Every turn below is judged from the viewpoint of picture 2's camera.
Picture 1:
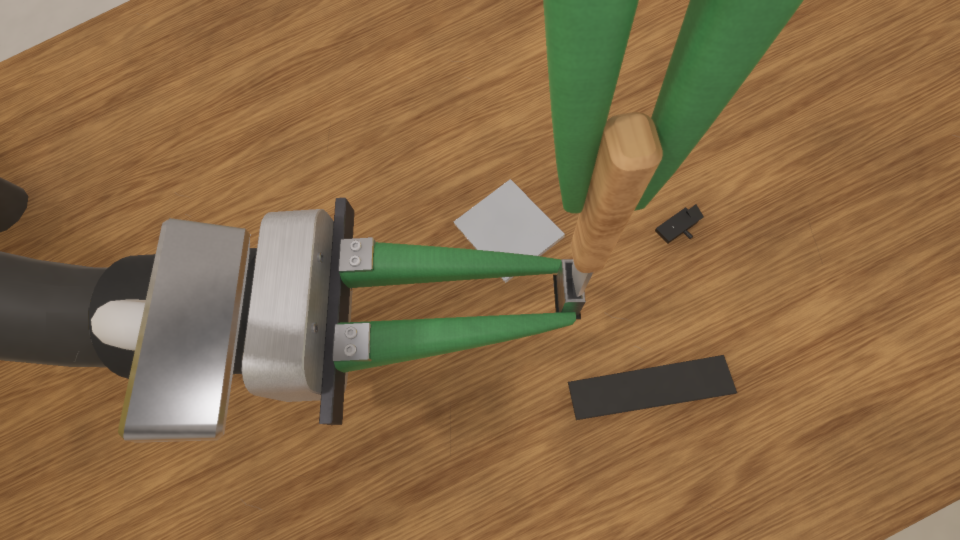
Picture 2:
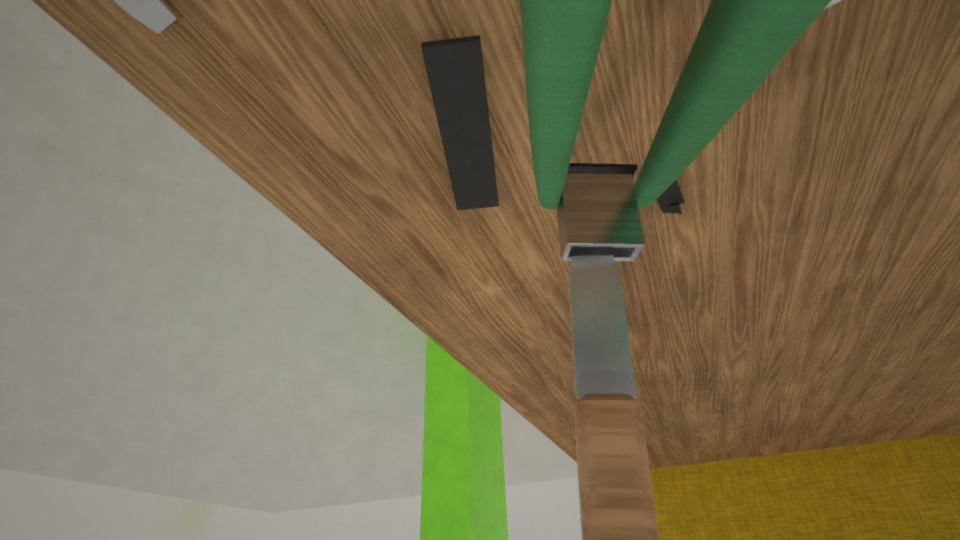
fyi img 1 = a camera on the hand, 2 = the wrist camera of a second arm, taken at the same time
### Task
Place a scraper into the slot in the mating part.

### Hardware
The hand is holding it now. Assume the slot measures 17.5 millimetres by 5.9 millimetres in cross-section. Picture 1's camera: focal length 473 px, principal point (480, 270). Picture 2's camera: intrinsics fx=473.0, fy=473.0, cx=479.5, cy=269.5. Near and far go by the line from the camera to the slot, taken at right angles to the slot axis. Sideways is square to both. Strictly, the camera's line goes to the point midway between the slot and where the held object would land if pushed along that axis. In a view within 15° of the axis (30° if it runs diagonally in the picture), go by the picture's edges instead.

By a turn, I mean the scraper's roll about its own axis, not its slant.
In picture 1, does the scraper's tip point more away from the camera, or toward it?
away

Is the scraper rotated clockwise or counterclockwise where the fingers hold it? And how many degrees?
6° counterclockwise
